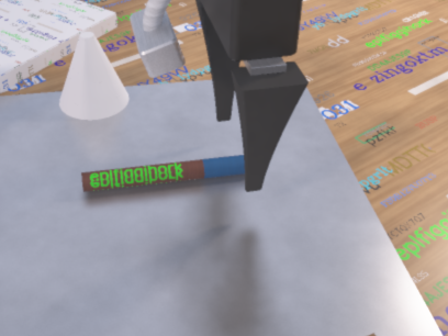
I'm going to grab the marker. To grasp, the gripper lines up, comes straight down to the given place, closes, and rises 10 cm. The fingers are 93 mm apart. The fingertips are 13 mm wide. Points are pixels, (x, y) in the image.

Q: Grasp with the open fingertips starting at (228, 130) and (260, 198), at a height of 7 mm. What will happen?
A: It's held firmly, and lifts cleanly.
